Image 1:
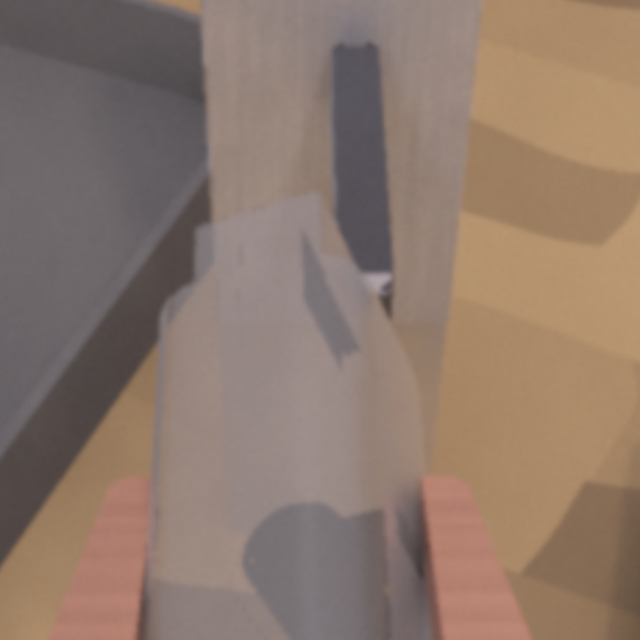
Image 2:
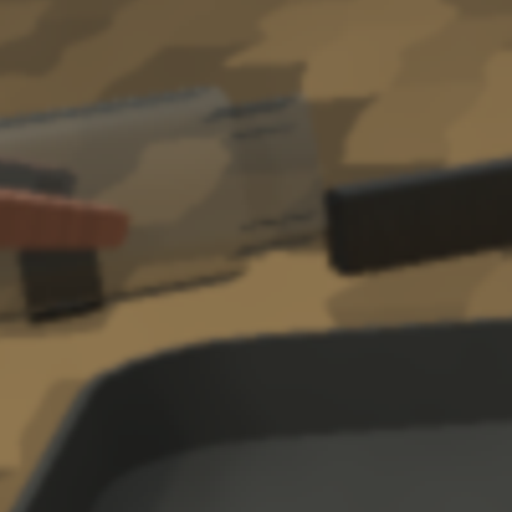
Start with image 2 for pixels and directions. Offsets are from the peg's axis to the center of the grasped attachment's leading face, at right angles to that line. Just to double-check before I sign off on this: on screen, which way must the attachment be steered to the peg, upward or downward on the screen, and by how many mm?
Downward, 9 mm
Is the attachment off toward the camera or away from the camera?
away from the camera
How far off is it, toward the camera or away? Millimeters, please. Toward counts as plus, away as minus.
-6 mm
